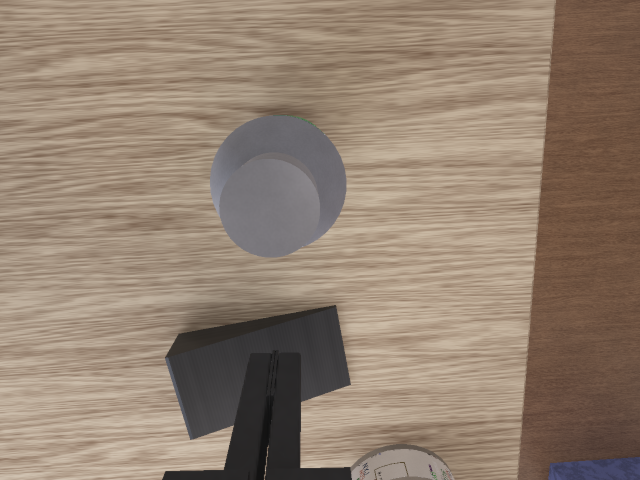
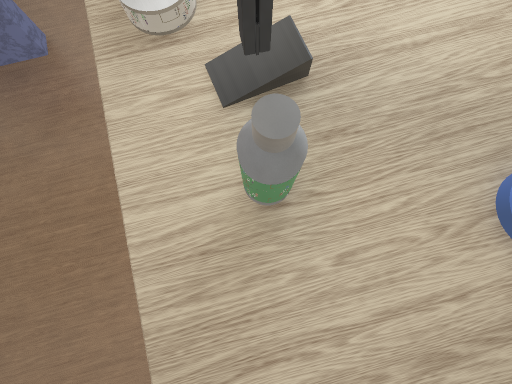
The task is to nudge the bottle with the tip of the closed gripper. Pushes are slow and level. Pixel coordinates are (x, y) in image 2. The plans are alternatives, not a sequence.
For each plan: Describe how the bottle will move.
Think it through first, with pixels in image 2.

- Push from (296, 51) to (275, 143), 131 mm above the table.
Center of mass: (269, 163)
The push is 131 mm up, and the edge of the base is 25 mm past the center of mass.
Tipping takes table friction over about 0.2, and most tables have more.
Answer: It starts to tip over.

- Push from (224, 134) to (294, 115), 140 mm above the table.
Center of mass: (269, 163)
The push is 140 mm up, and the edge of the base is 25 mm past the center of mass.
Tipping takes table friction over about 0.2, and most tables have more.
Answer: It starts to tip over.
